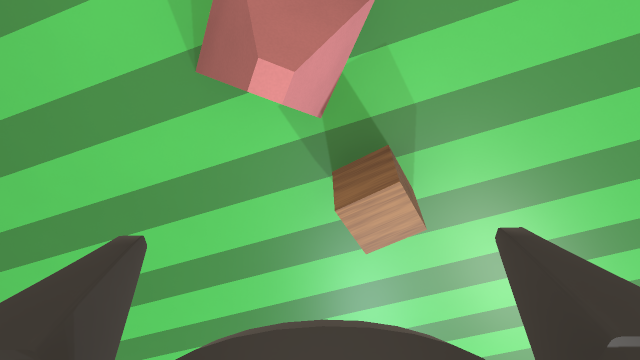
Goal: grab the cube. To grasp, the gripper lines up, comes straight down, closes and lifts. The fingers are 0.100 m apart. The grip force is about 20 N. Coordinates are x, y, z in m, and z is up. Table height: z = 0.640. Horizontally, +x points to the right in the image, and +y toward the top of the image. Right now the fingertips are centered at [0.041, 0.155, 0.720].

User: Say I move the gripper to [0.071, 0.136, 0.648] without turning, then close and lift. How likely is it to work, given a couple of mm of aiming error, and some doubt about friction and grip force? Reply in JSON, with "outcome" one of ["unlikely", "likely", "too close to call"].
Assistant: {"outcome": "unlikely"}

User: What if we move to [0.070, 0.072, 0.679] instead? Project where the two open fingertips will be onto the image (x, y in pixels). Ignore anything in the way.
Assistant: [275, 304] and [479, 300]

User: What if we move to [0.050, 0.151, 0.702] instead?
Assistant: [196, 210] and [501, 203]

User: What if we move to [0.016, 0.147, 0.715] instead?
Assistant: [74, 247] and [400, 240]
